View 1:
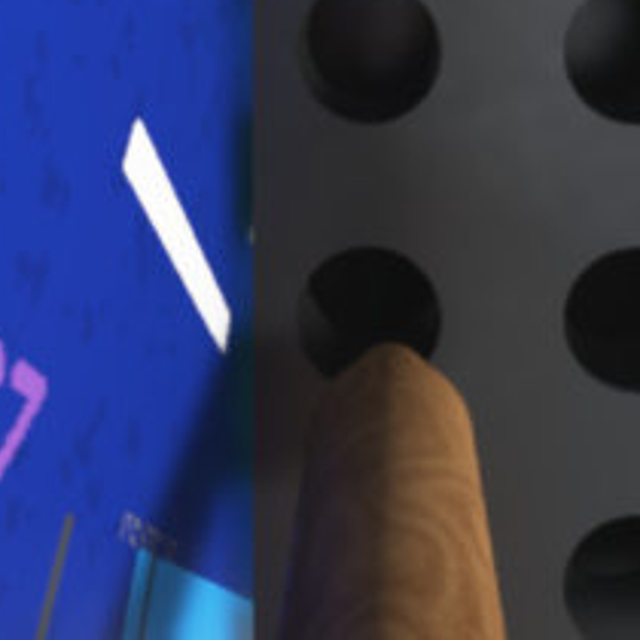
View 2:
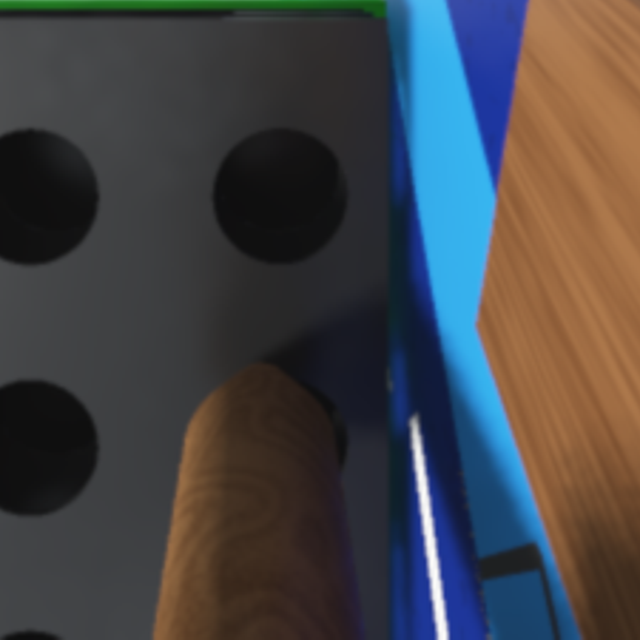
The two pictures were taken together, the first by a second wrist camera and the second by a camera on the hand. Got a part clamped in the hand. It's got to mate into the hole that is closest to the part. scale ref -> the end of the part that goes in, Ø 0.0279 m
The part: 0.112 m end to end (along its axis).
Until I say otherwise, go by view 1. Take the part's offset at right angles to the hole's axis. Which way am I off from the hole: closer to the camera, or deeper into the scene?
Deeper into the scene.

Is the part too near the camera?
No

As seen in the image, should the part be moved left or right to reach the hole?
Left

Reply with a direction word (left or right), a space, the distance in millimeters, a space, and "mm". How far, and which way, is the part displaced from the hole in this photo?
right 5 mm
